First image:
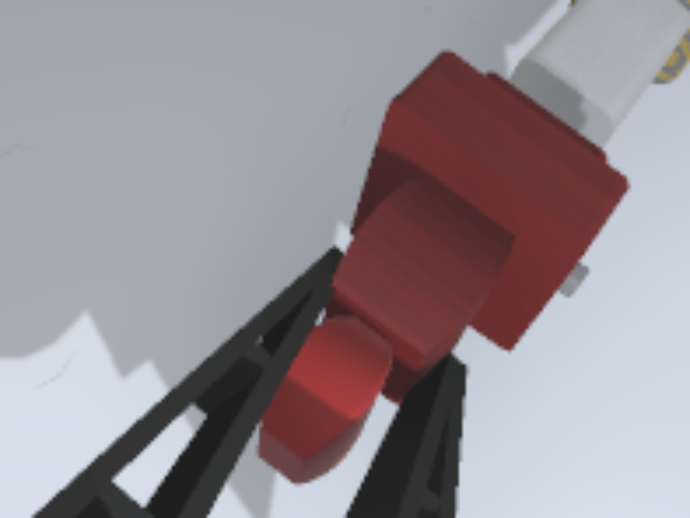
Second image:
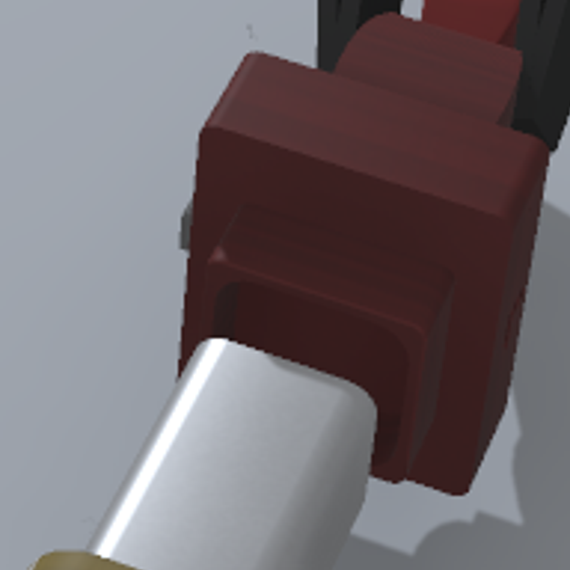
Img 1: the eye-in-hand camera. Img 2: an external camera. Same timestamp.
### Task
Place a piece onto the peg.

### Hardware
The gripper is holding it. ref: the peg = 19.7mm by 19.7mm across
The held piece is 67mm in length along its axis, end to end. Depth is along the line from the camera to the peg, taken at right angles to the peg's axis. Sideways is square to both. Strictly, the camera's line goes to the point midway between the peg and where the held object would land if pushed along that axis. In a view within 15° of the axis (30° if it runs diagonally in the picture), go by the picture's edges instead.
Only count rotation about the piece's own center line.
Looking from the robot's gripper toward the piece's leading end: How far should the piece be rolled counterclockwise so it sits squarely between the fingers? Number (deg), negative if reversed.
-19
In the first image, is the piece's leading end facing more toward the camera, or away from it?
Away
